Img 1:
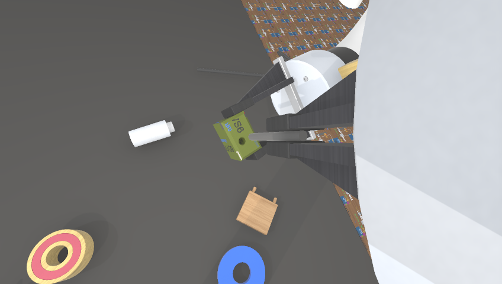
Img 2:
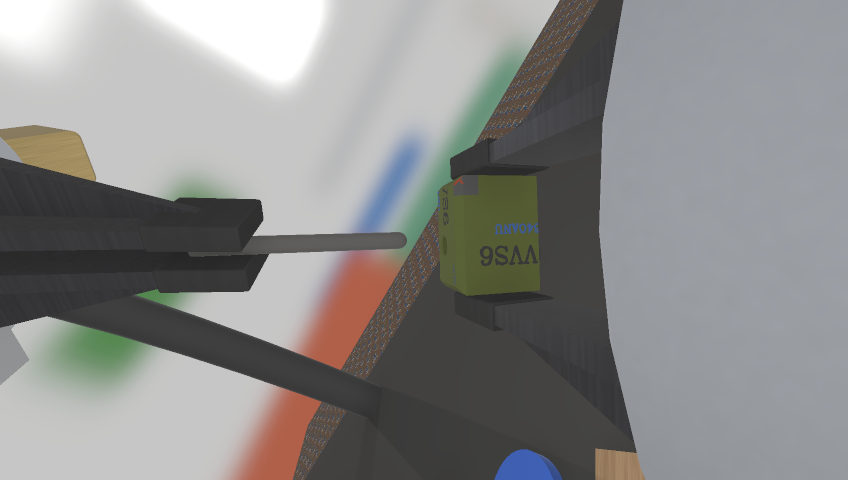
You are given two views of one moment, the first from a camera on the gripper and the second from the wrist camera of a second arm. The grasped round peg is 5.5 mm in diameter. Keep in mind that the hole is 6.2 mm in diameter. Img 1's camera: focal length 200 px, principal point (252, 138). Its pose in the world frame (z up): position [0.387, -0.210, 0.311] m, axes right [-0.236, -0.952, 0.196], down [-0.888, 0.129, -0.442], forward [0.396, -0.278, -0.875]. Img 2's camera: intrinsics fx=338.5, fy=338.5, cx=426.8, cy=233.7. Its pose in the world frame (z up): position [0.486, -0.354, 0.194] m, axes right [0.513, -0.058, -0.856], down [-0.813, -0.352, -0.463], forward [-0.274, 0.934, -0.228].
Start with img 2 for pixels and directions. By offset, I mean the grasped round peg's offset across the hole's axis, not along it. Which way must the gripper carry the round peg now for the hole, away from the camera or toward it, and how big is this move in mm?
Away from the camera, 2.6 mm.

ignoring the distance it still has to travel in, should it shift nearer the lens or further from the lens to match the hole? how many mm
further from the lens, 2.6 mm

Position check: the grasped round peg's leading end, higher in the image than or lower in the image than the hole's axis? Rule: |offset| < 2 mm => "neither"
higher

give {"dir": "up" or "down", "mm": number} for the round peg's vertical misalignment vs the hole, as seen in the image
{"dir": "up", "mm": 2.4}
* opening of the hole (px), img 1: (242, 141)
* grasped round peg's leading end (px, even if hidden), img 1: (250, 136)
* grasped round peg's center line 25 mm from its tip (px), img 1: (266, 136)
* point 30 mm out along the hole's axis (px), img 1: (259, 141)
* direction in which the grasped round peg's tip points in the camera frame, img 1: [-0.44, 0.00, 0.90]
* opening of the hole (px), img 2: (444, 246)
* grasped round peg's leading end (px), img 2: (406, 240)
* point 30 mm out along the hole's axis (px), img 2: (354, 249)
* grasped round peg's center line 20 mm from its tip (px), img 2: (343, 242)
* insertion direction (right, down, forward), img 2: [0.97, -0.03, 0.23]
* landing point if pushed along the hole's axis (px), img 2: (445, 238)
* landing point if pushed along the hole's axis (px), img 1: (243, 137)
